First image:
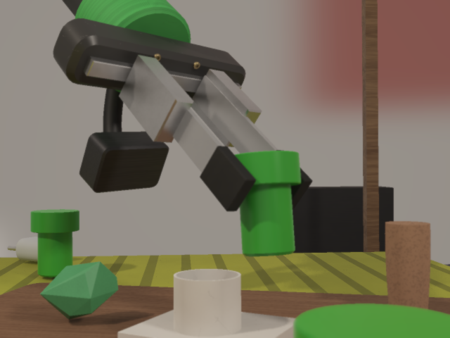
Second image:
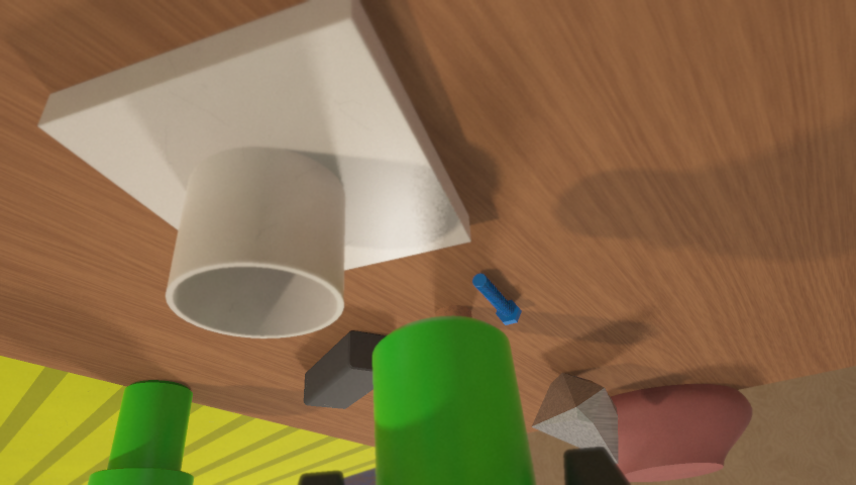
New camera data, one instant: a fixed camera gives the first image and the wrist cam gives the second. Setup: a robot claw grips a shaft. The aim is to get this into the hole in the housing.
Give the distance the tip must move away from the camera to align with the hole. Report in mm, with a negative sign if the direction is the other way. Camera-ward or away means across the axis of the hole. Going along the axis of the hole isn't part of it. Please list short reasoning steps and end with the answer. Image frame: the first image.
The first image: tip at (268, 254), hole at (207, 274)
The second image: tip at (440, 346), hole at (257, 305)
Let g be the gap along the axis, d the offset away from the first image's camera, and s the offset to the right in the first image
s ≈ 33.2 mm
In the first image it looks 10.6 mm out along the axis: 0.98 g + 0.18 d - 0.01 s = 10.6
In the second image it looks 6.2 mm out along the axis: 0.9 g - 0.37 d + 0.21 s = 6.2
Solving: g = 7.4 mm, d = 20.2 mm
=> -20.2

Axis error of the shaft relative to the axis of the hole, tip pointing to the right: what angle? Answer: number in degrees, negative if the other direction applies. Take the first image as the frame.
3

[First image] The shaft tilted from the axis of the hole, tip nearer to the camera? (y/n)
Yes

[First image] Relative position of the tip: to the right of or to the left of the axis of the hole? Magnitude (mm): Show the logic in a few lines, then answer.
Tip at (268, 254), hole at (207, 274)
Gap along the axis ≈ 7.5 mm
Pushed straight in, it lands at (268, 268)
Its miss has a component of 61.4 px to the right
Scale that way ≈ 1.85 px/mm
Offset = 61.4 / 1.85 = 33.2 mm
=> 33.2 mm right
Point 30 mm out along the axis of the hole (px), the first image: (207, 217)
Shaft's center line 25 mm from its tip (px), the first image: (265, 209)
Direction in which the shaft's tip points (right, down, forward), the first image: [0.06, 0.99, -0.10]
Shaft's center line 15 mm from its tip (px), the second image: (448, 414)
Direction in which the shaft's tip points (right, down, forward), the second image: [-0.08, -0.79, 0.61]
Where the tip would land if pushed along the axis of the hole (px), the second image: (438, 314)
